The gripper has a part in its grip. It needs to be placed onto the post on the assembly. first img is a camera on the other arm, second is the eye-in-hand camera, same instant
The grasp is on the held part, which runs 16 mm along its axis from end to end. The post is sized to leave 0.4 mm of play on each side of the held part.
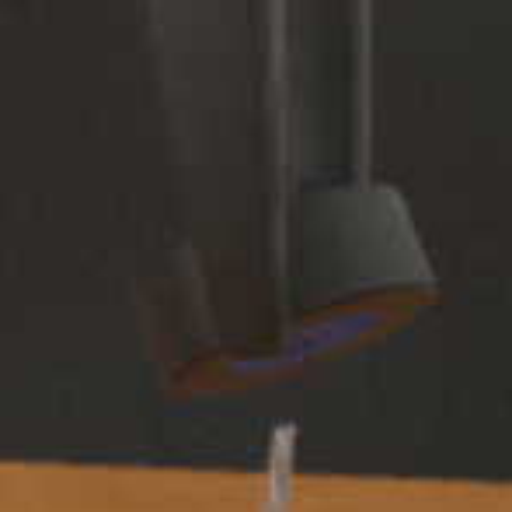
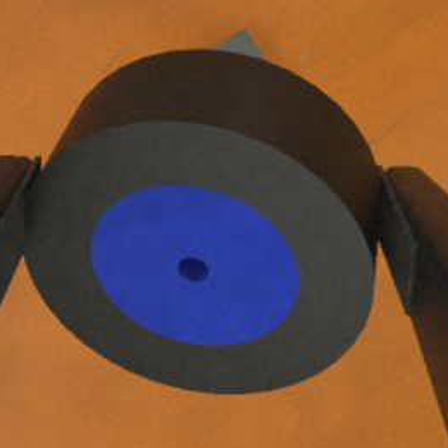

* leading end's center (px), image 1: (302, 346)
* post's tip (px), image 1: (284, 425)
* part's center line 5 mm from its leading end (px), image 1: (291, 316)
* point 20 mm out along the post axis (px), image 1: (300, 297)
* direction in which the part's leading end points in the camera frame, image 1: [0.33, 0.93, -0.18]
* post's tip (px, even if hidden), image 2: (228, 178)
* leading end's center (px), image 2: (220, 183)
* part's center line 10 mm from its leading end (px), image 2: (204, 233)
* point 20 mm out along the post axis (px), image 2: (230, 201)
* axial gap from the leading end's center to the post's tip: 12.5 mm
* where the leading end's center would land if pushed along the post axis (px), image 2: (219, 170)
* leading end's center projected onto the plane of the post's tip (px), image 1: (293, 425)
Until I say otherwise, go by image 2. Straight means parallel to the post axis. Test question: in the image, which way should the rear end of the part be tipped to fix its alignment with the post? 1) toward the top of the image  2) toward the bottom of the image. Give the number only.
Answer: 1
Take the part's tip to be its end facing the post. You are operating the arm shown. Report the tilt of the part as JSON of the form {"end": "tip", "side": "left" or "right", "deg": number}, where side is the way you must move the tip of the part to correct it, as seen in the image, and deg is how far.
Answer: {"end": "tip", "side": "left", "deg": 11.8}
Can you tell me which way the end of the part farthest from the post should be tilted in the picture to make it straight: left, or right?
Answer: Right
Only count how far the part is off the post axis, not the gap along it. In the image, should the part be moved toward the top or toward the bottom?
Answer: Bottom
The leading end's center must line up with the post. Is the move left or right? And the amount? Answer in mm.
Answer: 1.3 mm right
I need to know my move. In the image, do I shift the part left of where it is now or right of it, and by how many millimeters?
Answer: Right of it, 1.3 mm
